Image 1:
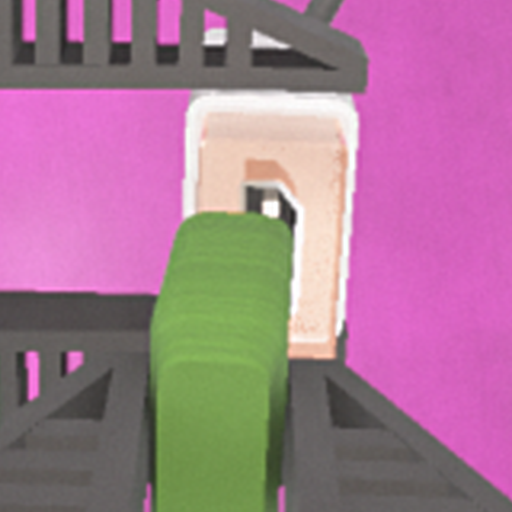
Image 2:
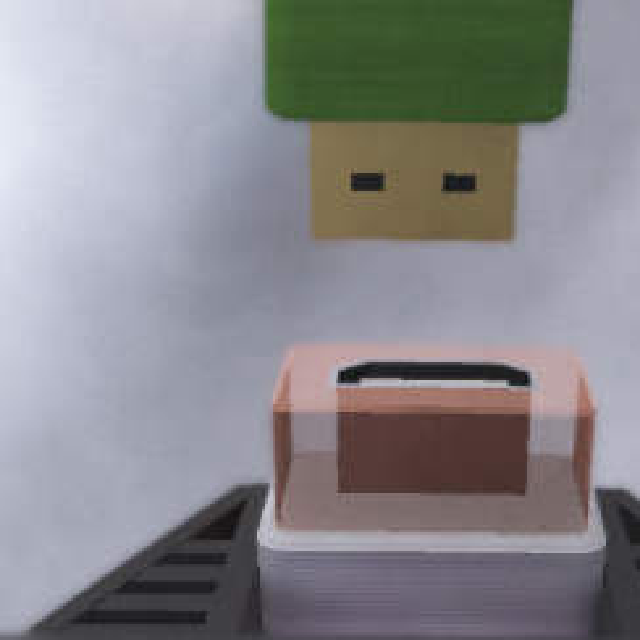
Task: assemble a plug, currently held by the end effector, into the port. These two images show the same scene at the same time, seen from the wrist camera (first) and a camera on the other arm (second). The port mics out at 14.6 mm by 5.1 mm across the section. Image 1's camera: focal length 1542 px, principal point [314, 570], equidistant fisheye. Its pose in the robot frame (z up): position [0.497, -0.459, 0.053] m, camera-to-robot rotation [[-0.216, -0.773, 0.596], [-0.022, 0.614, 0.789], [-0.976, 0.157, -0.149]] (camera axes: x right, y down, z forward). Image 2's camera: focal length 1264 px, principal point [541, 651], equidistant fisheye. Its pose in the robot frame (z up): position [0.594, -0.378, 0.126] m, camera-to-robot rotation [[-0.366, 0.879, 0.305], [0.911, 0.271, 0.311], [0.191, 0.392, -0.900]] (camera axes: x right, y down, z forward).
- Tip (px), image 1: [236, 285]
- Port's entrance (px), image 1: [268, 258]
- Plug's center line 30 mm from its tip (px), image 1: [214, 437]
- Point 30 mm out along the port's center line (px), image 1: [273, 391]
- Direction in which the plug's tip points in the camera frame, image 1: [0.01, -0.52, 0.85]
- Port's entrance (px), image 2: [434, 373]
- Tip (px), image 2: [413, 232]
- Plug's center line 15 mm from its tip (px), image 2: [418, 23]
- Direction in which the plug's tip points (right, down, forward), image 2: [-0.06, 0.81, 0.58]
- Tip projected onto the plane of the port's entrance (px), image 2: [410, 387]
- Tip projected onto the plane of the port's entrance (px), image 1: [237, 240]
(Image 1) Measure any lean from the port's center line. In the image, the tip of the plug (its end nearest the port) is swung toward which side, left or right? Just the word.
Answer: right
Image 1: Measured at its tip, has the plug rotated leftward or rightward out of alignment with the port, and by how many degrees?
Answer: Rightward, 3°
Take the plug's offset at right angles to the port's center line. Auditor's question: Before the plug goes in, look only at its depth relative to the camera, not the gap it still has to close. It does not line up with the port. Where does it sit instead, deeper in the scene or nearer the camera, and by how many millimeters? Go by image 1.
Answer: Nearer the camera, 2 mm
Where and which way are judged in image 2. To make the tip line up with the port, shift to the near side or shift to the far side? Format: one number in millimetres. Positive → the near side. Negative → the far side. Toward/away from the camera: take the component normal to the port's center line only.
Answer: -3
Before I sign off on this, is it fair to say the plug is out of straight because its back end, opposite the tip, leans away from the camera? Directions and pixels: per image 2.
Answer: No
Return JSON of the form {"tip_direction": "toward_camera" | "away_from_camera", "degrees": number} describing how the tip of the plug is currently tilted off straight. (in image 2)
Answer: {"tip_direction": "away_from_camera", "degrees": 3}
